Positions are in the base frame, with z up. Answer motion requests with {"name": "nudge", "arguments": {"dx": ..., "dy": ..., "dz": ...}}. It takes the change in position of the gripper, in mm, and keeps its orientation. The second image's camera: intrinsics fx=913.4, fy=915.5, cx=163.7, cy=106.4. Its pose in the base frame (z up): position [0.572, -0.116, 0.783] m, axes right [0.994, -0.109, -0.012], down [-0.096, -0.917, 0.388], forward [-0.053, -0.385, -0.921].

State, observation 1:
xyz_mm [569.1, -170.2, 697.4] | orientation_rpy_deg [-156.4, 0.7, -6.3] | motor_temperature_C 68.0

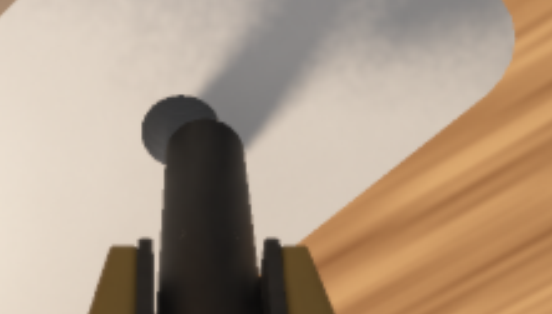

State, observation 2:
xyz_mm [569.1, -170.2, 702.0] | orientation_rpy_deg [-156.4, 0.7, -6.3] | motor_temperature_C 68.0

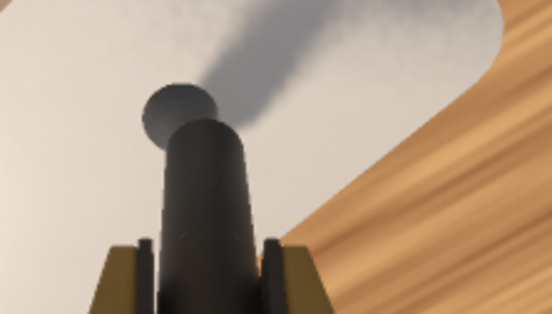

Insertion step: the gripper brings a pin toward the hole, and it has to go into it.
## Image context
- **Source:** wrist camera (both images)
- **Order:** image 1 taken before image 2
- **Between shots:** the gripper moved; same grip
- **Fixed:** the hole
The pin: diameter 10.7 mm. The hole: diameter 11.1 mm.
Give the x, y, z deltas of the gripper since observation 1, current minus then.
[0.0, 0.0, 4.6]
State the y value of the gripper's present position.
-170.2 mm
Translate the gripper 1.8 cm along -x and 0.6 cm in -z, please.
{"name": "nudge", "arguments": {"dx": -18.0, "dy": 0.0, "dz": -6.0}}
